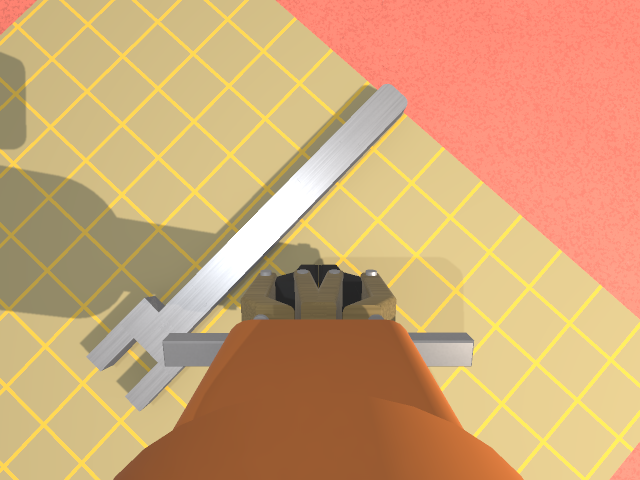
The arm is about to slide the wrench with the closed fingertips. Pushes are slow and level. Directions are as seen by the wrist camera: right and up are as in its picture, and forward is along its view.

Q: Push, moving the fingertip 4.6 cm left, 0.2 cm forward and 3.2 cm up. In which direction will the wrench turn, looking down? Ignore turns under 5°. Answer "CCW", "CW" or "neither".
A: CCW

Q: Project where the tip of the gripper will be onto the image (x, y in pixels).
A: (225, 221)
